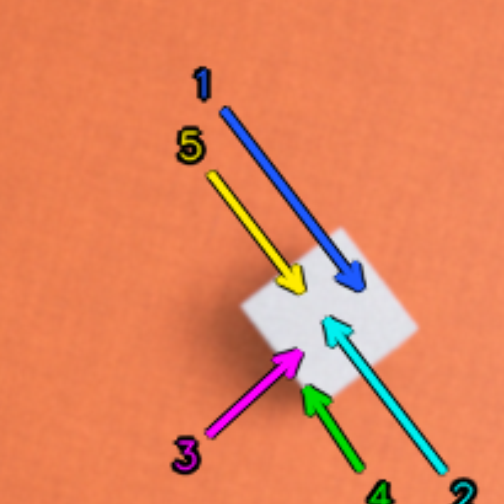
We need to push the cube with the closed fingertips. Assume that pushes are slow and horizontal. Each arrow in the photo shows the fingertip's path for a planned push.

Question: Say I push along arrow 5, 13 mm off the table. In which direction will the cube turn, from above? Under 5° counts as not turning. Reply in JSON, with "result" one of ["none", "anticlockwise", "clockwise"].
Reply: {"result": "none"}

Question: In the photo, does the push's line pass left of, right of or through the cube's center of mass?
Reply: Through it
